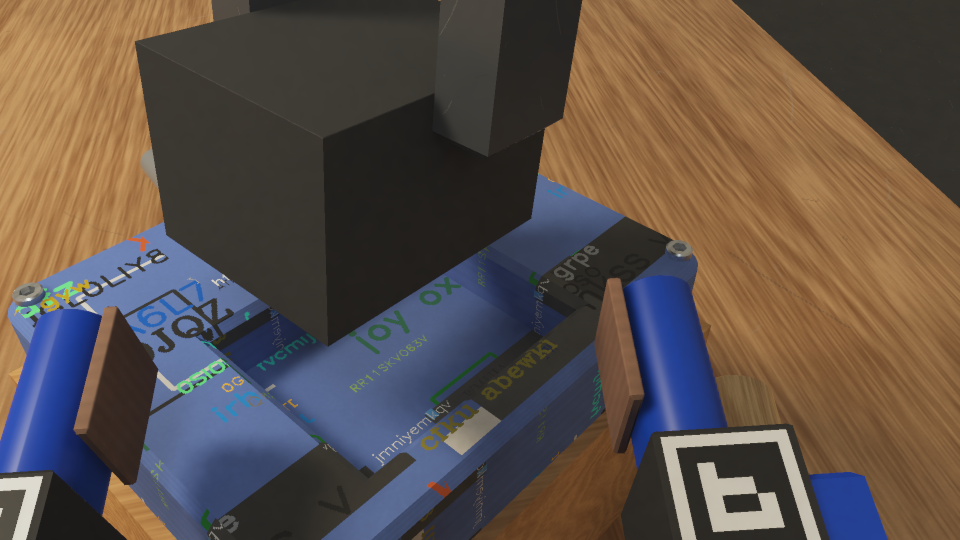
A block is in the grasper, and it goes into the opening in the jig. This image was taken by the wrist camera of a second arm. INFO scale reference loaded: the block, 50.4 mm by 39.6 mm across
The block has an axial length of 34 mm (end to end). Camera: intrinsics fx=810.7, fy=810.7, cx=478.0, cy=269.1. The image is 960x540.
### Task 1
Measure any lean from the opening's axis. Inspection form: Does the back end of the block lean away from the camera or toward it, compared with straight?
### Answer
The back end leans 3° away from the camera.

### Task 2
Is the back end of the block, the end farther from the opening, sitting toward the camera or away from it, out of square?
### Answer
Away from it

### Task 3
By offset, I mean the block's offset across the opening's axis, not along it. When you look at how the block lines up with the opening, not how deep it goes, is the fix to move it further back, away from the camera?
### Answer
Yes

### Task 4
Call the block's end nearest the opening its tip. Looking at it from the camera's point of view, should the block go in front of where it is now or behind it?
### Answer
behind

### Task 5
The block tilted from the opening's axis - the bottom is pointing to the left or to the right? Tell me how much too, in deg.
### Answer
5 deg left

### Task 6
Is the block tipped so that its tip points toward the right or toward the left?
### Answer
Its tip points toward the left.
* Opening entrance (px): [397, 319]
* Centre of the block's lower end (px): [358, 226]
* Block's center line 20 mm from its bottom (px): [358, 124]
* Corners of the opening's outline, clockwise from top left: [208, 335], [419, 211], [577, 303], [367, 471]
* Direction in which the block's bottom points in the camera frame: [-0.09, 0.80, 0.59]
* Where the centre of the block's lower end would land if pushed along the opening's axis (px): [368, 331]
